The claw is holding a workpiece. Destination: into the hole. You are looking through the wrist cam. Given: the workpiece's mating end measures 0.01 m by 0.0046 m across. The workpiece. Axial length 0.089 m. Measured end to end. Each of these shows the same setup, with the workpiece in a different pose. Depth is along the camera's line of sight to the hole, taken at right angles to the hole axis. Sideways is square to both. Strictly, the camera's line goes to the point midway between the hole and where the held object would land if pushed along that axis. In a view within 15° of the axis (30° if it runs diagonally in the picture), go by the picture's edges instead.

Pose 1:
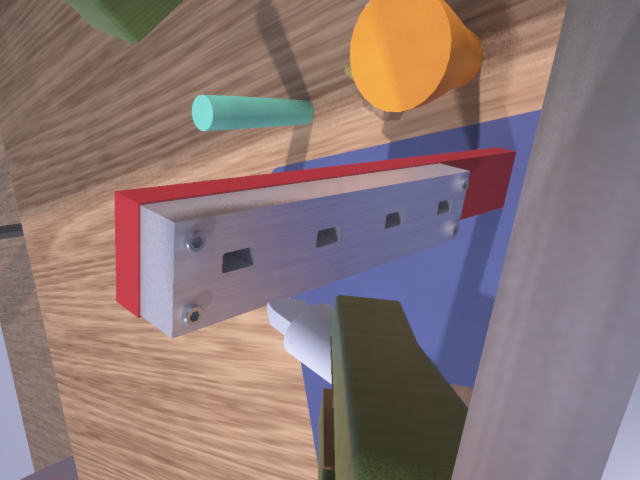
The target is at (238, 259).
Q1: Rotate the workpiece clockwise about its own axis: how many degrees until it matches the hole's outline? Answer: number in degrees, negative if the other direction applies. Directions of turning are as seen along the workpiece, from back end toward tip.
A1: 0
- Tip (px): (275, 303)
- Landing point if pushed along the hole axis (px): (233, 280)
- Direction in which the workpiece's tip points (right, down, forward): [-0.68, -0.38, 0.62]

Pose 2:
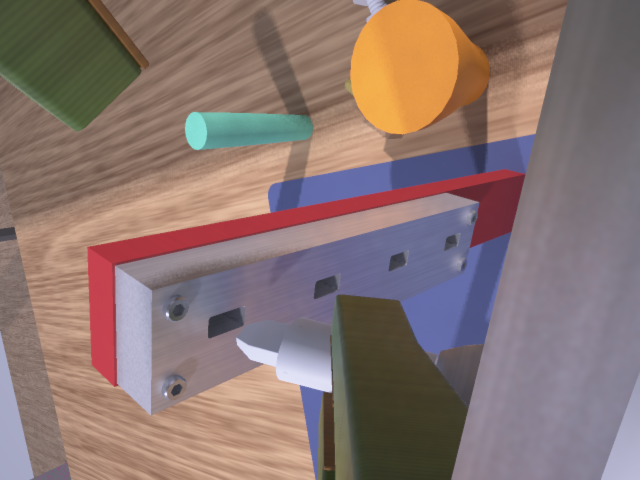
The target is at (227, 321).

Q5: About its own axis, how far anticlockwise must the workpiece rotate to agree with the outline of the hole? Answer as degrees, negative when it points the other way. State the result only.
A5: -14
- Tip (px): (242, 334)
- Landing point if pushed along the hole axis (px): (229, 326)
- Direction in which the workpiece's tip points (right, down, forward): [-0.92, -0.17, 0.35]

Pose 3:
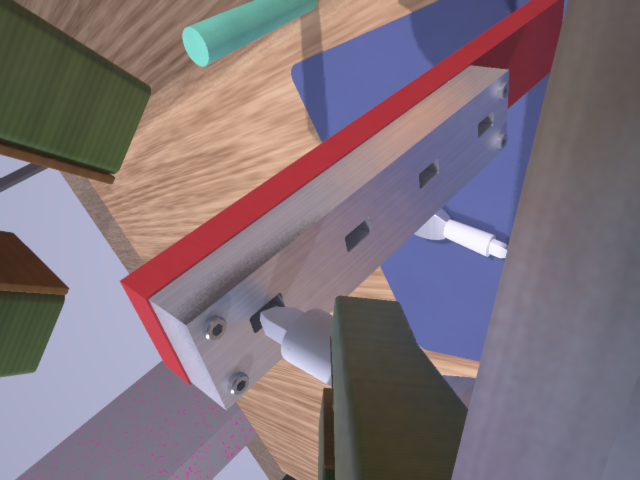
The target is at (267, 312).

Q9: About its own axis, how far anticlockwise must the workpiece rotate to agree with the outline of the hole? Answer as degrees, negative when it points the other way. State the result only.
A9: 24
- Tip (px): (267, 313)
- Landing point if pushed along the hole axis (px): (267, 313)
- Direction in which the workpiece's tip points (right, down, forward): [-0.74, -0.31, 0.60]

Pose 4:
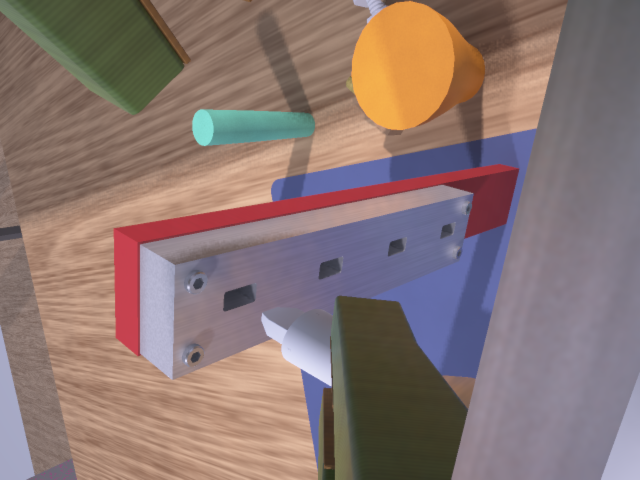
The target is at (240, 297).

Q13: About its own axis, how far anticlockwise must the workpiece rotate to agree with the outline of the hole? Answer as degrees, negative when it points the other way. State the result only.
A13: 0
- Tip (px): (269, 313)
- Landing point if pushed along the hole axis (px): (240, 297)
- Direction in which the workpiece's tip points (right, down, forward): [-0.73, -0.30, 0.61]

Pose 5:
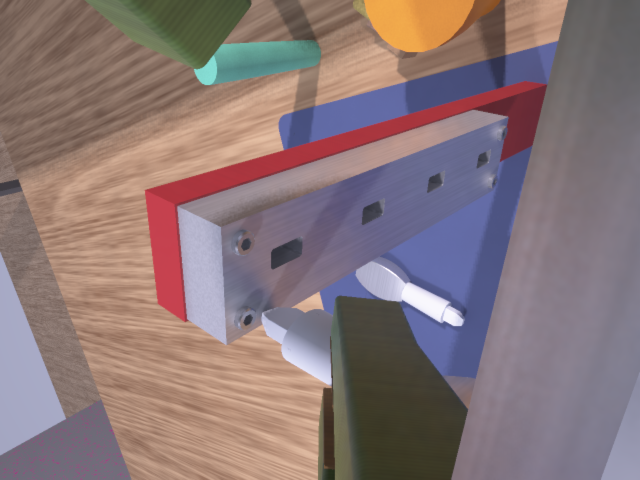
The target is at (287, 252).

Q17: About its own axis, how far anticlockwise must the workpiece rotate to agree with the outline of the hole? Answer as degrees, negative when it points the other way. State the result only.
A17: 8
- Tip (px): (269, 313)
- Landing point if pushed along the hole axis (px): (268, 313)
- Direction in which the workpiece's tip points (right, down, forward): [-0.73, -0.30, 0.61]

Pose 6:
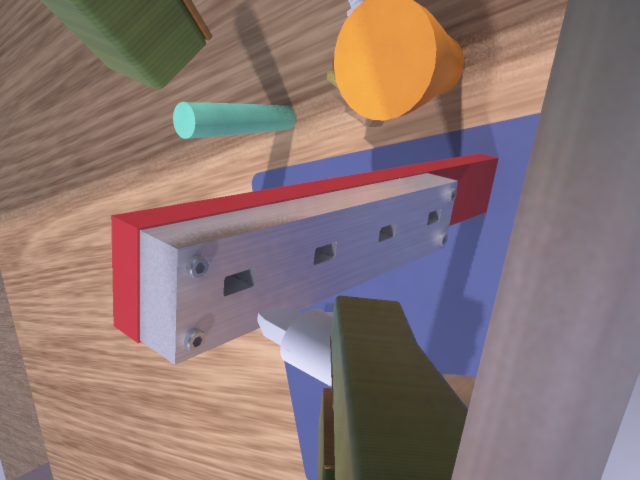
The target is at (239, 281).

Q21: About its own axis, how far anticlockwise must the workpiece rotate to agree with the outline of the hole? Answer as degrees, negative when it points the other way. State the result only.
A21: 0
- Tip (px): (265, 313)
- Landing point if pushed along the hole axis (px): (228, 294)
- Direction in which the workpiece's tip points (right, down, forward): [-0.76, -0.31, 0.57]

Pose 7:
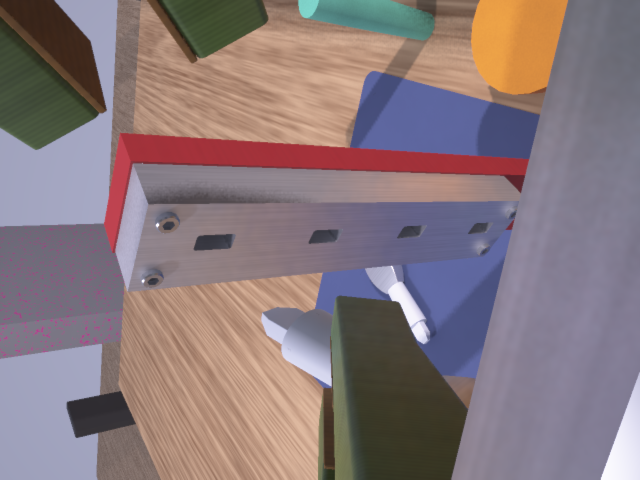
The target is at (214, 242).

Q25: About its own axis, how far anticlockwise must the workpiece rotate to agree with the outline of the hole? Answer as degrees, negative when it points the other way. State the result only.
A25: 0
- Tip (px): (269, 313)
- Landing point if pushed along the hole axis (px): (236, 245)
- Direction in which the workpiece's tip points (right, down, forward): [-0.73, -0.30, 0.61]

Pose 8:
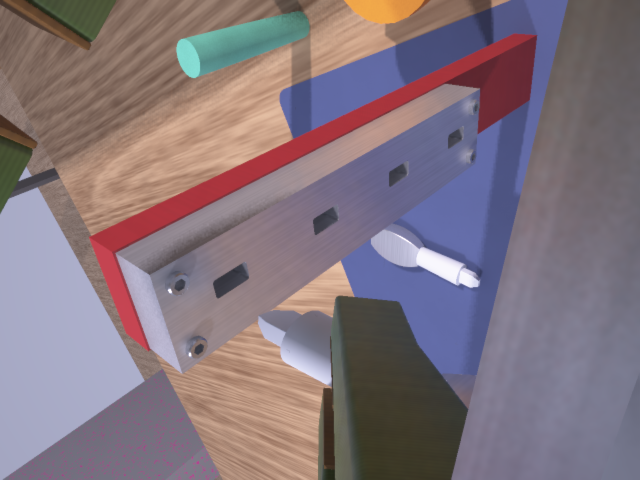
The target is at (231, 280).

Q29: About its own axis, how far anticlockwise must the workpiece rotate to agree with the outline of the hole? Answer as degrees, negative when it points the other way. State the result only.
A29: 19
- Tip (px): (265, 316)
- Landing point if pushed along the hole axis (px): (236, 299)
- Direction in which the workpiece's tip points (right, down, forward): [-0.76, -0.28, 0.59]
